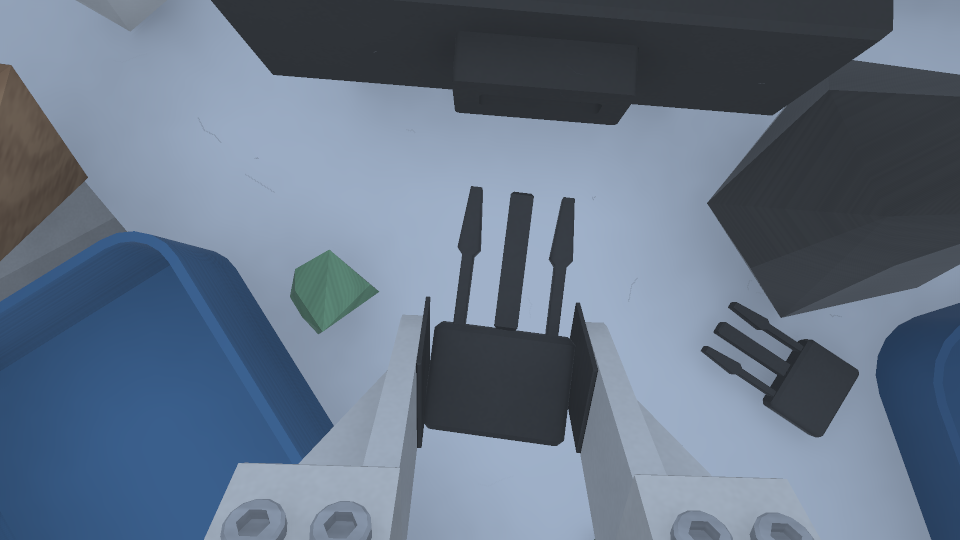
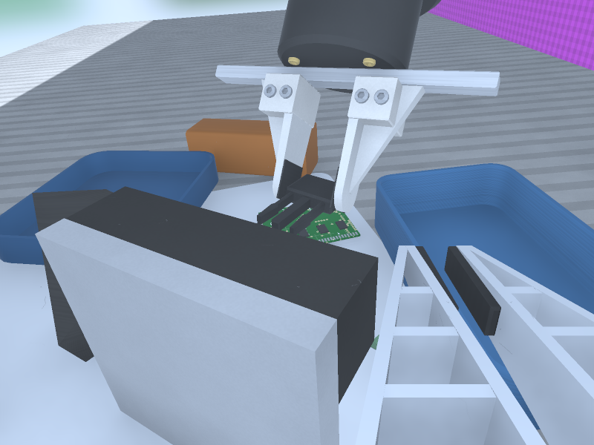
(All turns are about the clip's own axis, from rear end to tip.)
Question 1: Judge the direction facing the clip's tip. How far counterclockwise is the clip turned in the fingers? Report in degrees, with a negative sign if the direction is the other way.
-4.6
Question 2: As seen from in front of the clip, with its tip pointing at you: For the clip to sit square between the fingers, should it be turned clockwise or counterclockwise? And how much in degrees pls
4.6° counterclockwise
